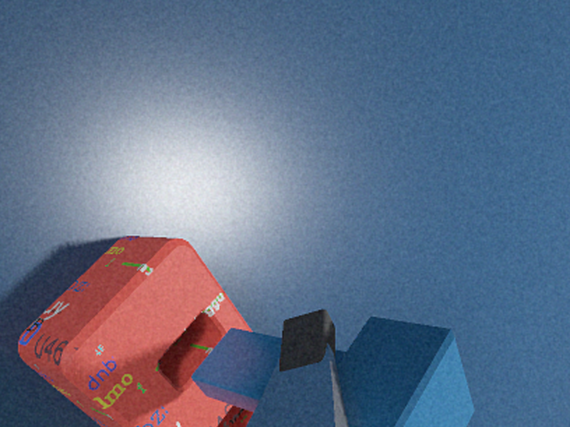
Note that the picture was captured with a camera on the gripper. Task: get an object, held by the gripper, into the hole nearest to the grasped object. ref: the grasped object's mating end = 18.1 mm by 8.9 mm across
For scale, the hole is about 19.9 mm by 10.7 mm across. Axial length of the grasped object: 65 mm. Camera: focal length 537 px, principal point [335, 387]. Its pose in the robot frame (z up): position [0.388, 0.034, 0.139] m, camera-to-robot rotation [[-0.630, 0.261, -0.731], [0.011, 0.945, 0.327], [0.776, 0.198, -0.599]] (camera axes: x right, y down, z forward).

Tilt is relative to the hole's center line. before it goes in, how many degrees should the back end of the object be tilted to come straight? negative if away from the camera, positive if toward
+2°

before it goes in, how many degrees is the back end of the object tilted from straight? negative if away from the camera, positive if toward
-2°

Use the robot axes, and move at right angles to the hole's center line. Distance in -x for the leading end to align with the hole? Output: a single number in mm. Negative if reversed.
-2.9

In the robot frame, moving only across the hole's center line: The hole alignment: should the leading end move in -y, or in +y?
-y

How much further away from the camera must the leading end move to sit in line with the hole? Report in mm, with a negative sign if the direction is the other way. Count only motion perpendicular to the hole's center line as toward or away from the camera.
-3.8

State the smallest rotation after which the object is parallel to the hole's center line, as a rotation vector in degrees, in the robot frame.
[1, 2, 0]

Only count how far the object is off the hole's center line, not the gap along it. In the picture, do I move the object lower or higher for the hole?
Move it higher in the picture.

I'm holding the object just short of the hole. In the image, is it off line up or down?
down

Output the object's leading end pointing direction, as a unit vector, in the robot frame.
[0.03, -0.02, -1.00]

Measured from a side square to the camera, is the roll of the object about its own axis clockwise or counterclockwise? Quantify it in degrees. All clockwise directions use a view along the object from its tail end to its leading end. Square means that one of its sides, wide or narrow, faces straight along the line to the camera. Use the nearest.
Clockwise, 30°

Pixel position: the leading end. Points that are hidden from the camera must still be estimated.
[217, 361]

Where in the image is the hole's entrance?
[193, 350]

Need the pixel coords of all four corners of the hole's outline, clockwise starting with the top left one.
[205, 309], [226, 336], [182, 391], [157, 365]

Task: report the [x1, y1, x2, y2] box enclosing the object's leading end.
[191, 330, 241, 392]

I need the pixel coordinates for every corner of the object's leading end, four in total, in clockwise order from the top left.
[229, 330], [241, 347], [206, 392], [191, 375]

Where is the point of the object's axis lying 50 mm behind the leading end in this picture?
[377, 404]

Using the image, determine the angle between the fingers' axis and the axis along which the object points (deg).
58°

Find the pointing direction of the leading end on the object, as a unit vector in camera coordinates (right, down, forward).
[-0.79, -0.21, 0.57]

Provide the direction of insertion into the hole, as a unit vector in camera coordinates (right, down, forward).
[-0.78, -0.20, 0.60]

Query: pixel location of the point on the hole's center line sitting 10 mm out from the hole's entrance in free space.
[218, 356]

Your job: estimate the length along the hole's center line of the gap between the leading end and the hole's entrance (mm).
5.9 mm

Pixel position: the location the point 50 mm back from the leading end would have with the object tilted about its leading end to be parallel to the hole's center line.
[373, 401]

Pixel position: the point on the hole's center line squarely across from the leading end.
[208, 353]

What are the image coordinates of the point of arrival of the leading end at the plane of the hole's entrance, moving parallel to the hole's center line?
[203, 357]
